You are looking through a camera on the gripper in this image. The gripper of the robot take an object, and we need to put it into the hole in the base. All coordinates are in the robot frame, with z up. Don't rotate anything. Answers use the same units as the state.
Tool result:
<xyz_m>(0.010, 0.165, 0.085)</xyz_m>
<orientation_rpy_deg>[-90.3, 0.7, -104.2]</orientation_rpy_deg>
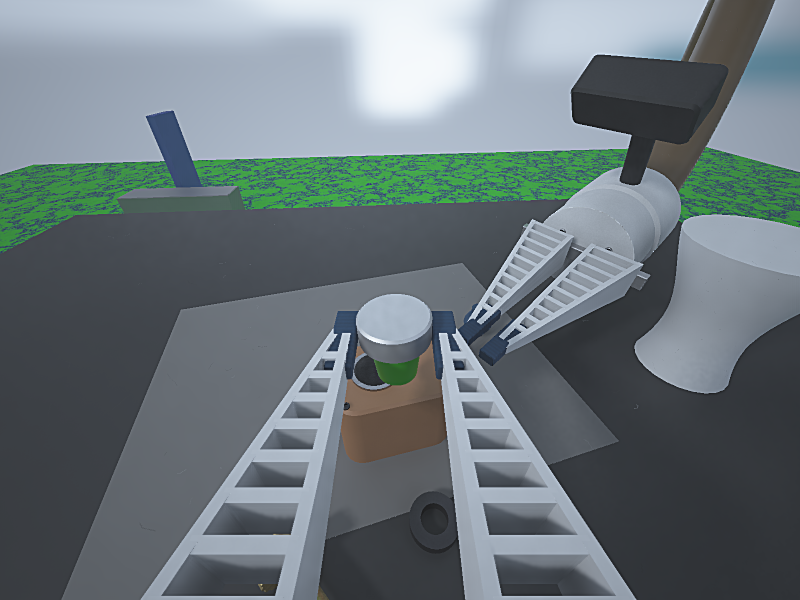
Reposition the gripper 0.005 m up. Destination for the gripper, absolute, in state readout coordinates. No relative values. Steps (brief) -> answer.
Now at (0.010, 0.165, 0.085)
Move by (0.000, 0.000, 0.005)
x: 0.010 + 0.000 = 0.010
y: 0.165 + 0.000 = 0.165
z: 0.085 + 0.005 = 0.090
So: (0.010, 0.165, 0.090)
